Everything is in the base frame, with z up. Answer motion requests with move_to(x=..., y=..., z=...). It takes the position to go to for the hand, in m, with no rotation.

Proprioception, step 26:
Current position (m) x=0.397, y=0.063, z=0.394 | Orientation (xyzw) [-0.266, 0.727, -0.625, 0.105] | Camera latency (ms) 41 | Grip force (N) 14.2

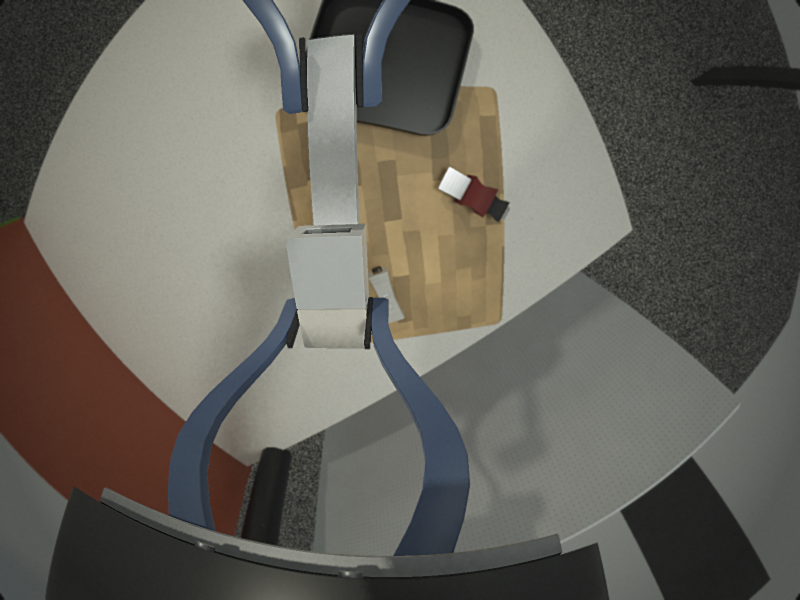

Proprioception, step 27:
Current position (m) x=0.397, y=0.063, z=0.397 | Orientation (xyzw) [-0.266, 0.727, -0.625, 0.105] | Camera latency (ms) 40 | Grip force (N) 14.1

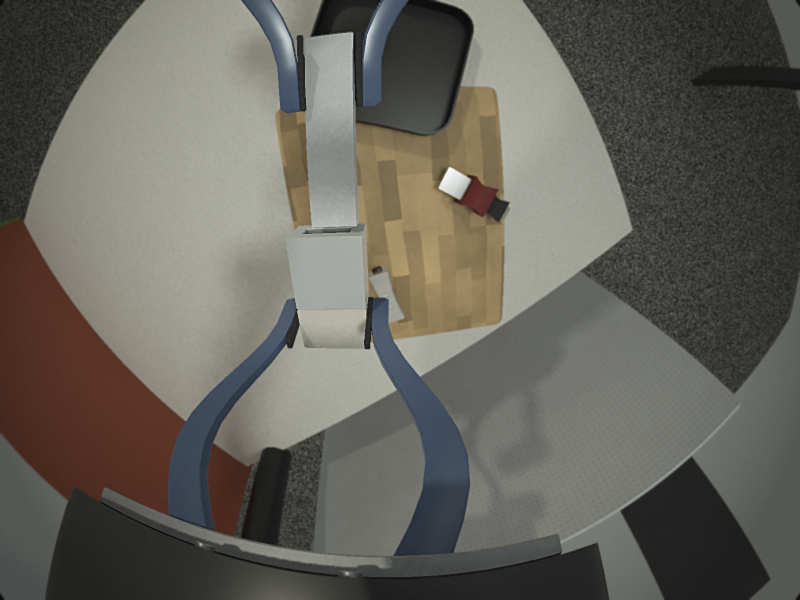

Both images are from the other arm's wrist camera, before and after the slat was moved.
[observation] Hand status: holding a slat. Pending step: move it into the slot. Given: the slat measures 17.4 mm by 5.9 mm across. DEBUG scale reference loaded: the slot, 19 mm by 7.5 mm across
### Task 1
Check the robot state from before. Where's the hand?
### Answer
x=0.397, y=0.063, z=0.397
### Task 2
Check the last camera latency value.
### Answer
40 ms
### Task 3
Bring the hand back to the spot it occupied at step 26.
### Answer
move_to(x=0.397, y=0.063, z=0.394)
